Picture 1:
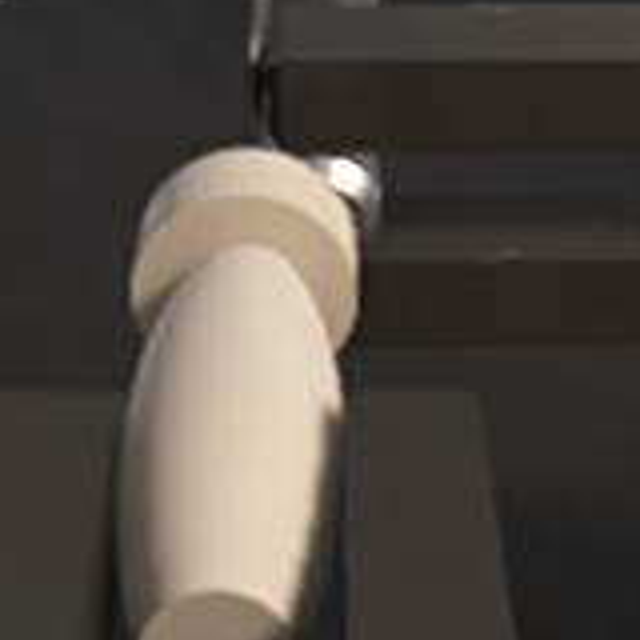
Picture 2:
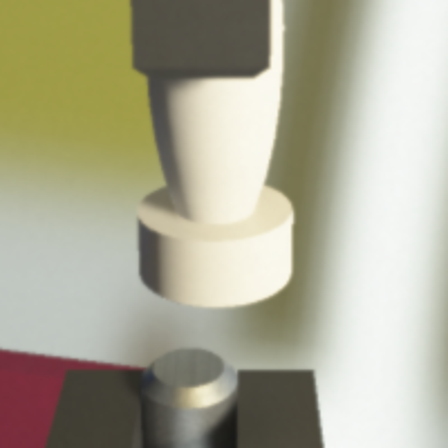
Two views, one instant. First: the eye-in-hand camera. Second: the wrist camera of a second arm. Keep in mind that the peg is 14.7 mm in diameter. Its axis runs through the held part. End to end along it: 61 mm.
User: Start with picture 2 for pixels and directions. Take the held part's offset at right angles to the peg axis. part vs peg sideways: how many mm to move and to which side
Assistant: 4.1 mm, left

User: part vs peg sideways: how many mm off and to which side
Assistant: 4.1 mm, right

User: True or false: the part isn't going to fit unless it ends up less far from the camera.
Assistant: True

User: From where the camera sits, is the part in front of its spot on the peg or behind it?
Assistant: behind

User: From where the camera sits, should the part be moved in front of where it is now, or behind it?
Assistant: in front
